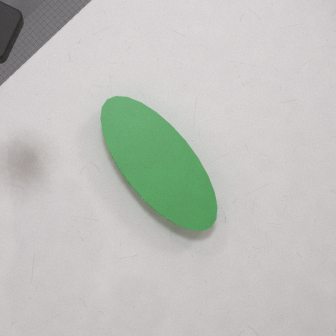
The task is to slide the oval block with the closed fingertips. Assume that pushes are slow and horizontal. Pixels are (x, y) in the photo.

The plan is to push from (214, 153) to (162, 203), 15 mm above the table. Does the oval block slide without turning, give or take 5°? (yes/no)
no
